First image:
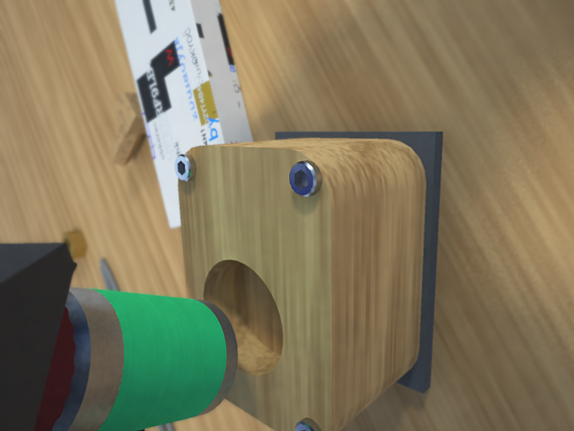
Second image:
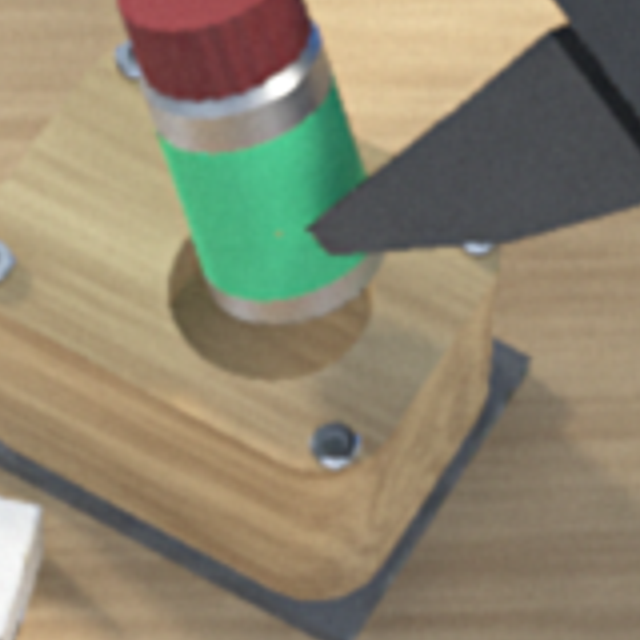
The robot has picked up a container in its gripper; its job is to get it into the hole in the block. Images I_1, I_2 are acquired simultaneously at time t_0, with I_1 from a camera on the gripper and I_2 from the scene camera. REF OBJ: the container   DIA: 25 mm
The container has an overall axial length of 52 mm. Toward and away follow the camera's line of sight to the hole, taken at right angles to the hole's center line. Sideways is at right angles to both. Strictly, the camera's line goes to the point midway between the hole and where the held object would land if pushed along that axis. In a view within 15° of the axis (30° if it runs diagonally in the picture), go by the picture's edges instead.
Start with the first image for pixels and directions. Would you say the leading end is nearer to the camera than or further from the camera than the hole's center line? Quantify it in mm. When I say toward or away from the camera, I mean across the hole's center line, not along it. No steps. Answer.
Further, 4.2 mm
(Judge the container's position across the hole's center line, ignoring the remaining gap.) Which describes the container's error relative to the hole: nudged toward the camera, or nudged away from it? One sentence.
It's nudged away from the camera.
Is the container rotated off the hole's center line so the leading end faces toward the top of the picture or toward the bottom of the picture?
Down
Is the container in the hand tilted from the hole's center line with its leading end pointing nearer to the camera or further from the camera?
Further
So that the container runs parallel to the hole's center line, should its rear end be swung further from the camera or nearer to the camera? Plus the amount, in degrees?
Further, 22°
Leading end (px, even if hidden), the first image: (198, 355)
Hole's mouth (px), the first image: (239, 317)
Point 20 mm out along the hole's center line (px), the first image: (167, 350)
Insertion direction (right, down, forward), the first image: [0.68, -0.17, 0.71]
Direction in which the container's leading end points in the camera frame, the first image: [0.50, 0.23, 0.83]
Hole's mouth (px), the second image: (271, 289)
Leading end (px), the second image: (302, 273)
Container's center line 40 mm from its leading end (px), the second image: (225, 44)
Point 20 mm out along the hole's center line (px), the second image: (273, 215)
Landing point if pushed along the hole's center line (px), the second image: (300, 315)
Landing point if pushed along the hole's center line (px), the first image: (237, 337)
